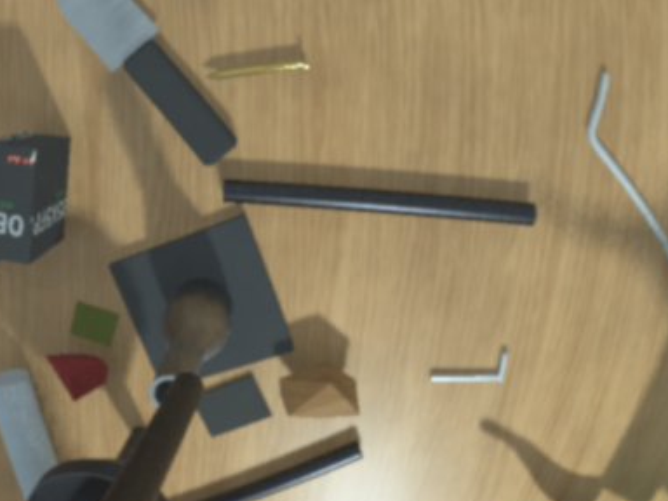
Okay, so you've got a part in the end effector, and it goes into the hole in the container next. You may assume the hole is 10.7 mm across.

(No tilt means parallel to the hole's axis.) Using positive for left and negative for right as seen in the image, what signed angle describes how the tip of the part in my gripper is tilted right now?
-4°
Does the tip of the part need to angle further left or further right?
Further left
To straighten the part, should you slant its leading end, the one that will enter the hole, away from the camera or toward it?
toward
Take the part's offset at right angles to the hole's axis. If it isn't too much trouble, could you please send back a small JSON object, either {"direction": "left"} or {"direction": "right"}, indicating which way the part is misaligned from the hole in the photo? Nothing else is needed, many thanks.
{"direction": "right"}
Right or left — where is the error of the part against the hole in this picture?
Right
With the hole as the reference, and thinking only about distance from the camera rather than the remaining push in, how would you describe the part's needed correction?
Further from the camera
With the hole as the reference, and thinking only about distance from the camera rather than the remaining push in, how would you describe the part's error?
Closer to the camera than the target
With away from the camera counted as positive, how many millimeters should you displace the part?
12 mm
